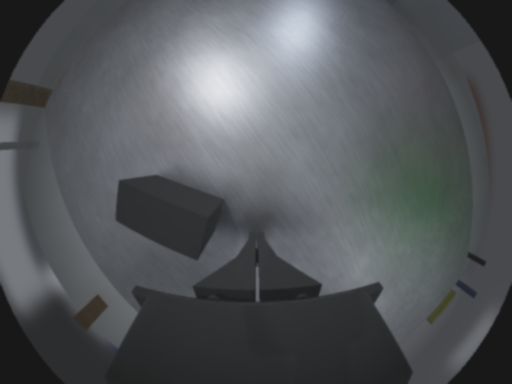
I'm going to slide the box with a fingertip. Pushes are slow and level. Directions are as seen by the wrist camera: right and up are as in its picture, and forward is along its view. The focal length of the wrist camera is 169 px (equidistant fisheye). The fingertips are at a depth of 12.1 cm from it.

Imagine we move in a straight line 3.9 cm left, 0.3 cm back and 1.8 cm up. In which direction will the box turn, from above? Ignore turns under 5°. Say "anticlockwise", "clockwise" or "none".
none
